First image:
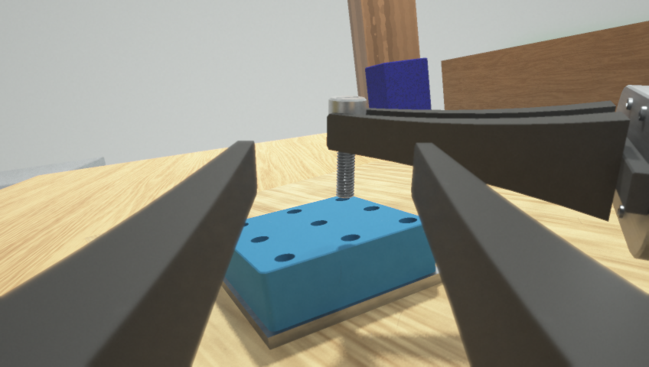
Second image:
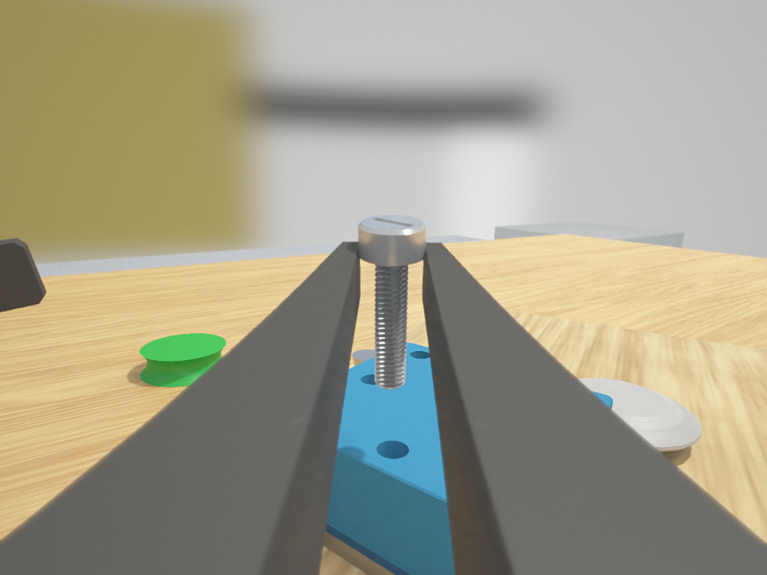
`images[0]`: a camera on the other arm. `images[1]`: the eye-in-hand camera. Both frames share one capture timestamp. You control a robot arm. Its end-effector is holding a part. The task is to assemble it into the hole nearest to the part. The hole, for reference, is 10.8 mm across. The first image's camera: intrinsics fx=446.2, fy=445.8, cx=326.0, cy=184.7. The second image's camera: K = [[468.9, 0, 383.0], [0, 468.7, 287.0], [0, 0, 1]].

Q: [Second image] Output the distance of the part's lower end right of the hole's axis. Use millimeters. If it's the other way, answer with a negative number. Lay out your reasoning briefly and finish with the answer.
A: Leading end at x=390, y=381, hole at x=392, y=449
Gap along the axis ≈ 24.4 mm
Pushed straight in, it lands at x=388, y=450
Its miss has a component of 4.8 px left
Scale that way ≈ 3.04 px/mm
Offset = 4.8 / 3.04 = 1.6 mm
Final answer: -1.6
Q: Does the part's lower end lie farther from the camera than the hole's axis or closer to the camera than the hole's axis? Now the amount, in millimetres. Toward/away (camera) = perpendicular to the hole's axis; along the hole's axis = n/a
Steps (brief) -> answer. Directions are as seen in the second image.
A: The second image: leading end at x=390, y=381, hole at x=392, y=449
The first image: leading end at x=345, y=195, hole at x=350, y=237
Let g be the gap along the axis, d the offset away from the second image's camera, and s the offset to the right in the second image
s ≈ -1.6 mm
In the second image it looks 20.3 mm out along the axis: 0.85 g + 0.53 d = 20.3
In the first image it looks -0.1 mm across the axis (right is positive): -0.89 d + 0.45 s = -0.1
Solving: g = 24.3 mm, d = -0.7 mm
Final answer: Closer, 0.7 mm
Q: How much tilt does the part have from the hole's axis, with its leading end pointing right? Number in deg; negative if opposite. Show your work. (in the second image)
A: Leading end at x=390, y=381
50 mm back along its center line: x=392, y=227
If it were straight, that would be at x=394, y=222
The difference has a component of 2.0 px left
At about 3.52 px/mm, that's 2.0 / 3.52 = 0.6 mm
Its top leans asin(0.6 / 50) = 1° that way, so its leading end points right
Final answer: 1
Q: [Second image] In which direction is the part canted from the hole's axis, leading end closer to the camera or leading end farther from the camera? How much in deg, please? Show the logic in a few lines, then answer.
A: If it were straight, the part would be seen about 66° from end-on
It's seen about 56° from end-on
Its top leans 66 - 56 = 10° closer to the camera, so its leading end points farther from the camera
Final answer: Farther, 10°
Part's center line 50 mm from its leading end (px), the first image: x=347, y=100
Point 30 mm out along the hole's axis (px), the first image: x=343, y=184
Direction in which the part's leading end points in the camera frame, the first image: [-0.01, 0.96, 0.30]
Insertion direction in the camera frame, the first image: [0.13, 0.97, 0.21]
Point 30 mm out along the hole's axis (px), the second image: x=395, y=364
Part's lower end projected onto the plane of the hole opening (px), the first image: x=350, y=238
